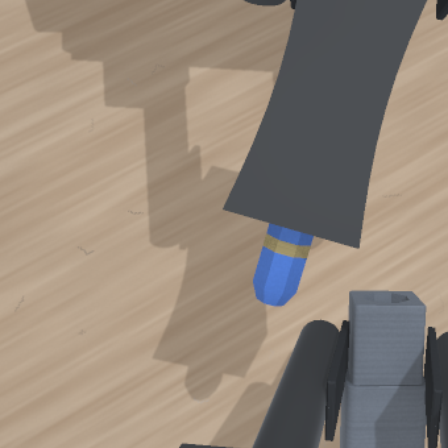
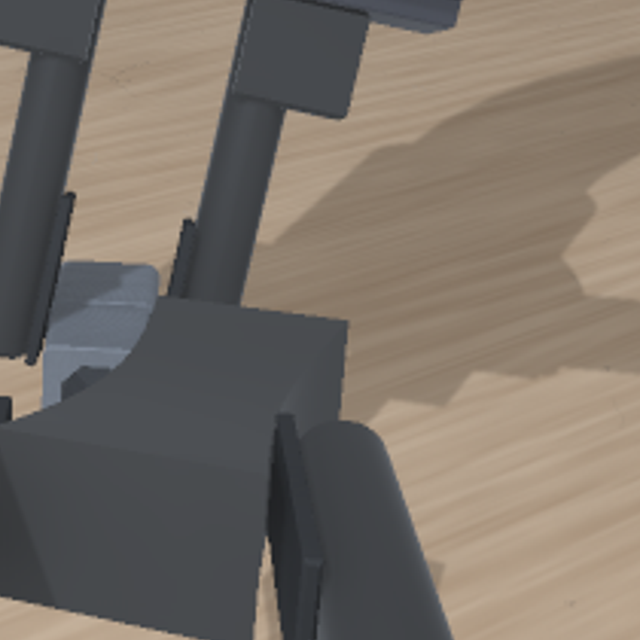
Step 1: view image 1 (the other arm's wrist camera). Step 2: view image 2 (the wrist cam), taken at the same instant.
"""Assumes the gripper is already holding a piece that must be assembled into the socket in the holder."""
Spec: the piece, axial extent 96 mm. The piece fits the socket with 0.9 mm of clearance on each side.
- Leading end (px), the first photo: (270, 300)
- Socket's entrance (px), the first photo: (385, 297)
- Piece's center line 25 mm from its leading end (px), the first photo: (297, 209)
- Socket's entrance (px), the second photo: (94, 398)
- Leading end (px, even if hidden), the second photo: (269, 336)
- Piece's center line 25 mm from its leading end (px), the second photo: (242, 372)
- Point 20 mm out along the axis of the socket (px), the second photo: (87, 443)
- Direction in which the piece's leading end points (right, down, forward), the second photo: [0.31, -0.15, 0.94]
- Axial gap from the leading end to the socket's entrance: 2.5 mm
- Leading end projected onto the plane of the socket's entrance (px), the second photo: (268, 332)
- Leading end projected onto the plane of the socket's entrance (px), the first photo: (270, 309)
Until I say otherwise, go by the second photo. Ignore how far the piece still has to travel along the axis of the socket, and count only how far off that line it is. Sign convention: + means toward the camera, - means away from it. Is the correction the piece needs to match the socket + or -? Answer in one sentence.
The correction is -.
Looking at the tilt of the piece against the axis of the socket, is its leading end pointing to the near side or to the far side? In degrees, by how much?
7° to the far side
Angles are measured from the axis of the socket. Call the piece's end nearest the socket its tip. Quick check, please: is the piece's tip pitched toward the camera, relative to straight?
No
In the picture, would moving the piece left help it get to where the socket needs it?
Yes
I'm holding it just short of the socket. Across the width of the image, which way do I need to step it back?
To the left.
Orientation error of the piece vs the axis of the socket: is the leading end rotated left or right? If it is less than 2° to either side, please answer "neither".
Right
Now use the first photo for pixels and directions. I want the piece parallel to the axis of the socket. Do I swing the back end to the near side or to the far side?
Far side
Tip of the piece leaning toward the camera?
No
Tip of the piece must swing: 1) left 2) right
2
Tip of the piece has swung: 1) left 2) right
1
